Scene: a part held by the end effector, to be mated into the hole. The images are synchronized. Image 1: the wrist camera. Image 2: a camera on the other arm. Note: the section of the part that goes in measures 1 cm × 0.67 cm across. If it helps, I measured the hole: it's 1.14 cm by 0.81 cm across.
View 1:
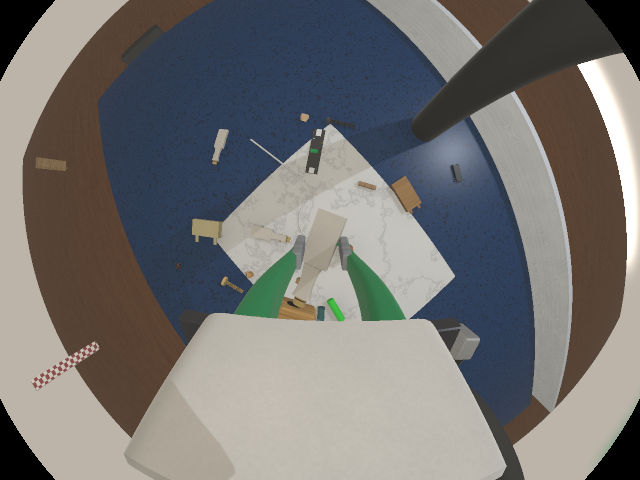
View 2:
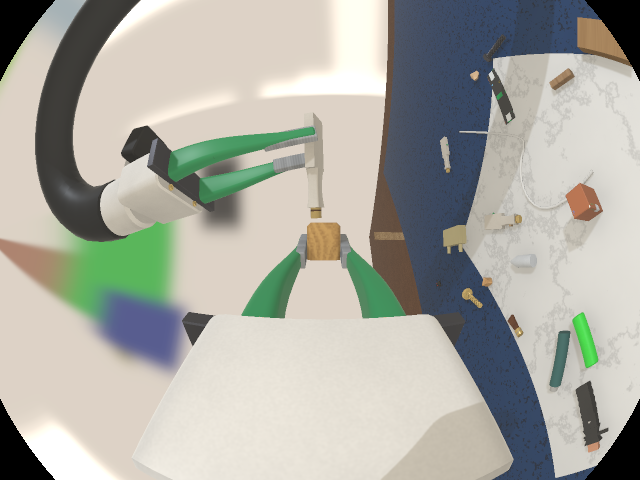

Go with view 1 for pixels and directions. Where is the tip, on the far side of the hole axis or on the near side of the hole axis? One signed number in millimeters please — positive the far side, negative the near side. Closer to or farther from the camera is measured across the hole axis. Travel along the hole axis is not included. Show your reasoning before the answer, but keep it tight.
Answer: View 1: tip at (298, 304), hole at (293, 304)
View 2: tip at (316, 218), hole at (322, 222)
Let g be the gap along the axis, d the offset away from view 1's camera, and s the offset to the right in view 1
s ≈ 3.4 mm
In view 1 it looks 0.9 mm out along the axis: 0.91 g + 0.42 d = 0.9
In view 2 it looks -4.7 mm across the axis (right is positive): 1.0 d - 0.05 s = -4.7
Solving: g = 3.1 mm, d = -4.5 mm
=> -4.5

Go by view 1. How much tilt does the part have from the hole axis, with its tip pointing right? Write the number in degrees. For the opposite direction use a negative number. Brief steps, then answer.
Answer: Tip at (298, 304)
50 mm back along its center line: (320, 246)
If it were straight, that would be at (318, 245)
The difference has a component of 2.2 px right
At about 1.36 px/mm, that's 2.2 / 1.36 = 1.6 mm
Its rear end leans asin(1.6 / 50) = 2° that way, so its tip points left
=> -2

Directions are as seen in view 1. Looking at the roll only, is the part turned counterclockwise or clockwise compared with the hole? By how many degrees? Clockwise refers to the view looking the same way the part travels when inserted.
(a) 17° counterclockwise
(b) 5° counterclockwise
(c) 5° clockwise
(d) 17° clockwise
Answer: d

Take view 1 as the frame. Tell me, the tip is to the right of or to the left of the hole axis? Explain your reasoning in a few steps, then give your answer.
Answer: Tip at (298, 304), hole at (293, 304)
Gap along the axis ≈ 3.1 mm
Pushed straight in, it lands at (297, 307)
Its miss has a component of 4.3 px right
Scale that way ≈ 1.25 px/mm
Offset = 4.3 / 1.25 = 3.4 mm
=> Right

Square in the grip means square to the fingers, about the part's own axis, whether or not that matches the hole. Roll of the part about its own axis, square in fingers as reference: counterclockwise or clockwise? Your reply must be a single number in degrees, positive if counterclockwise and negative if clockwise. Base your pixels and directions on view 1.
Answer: -16

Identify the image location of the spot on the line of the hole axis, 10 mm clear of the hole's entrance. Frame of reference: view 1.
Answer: (297, 293)

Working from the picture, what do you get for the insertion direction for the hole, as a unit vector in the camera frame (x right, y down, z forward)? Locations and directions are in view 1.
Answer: [-0.32, 0.94, 0.12]

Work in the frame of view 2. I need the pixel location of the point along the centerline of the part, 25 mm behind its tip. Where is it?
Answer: (315, 183)

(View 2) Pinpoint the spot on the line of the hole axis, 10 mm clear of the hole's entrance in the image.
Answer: (322, 208)

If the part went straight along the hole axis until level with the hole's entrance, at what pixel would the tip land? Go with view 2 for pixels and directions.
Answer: (316, 222)

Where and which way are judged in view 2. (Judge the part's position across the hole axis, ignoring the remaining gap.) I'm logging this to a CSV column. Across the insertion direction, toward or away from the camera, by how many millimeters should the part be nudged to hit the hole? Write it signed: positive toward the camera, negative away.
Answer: -3.1

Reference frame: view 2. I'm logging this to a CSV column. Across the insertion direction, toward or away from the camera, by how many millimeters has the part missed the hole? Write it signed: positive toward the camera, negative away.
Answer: 3.1

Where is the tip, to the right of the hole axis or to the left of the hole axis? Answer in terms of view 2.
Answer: Left

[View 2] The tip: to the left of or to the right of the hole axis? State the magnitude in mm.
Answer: 4.7 mm left
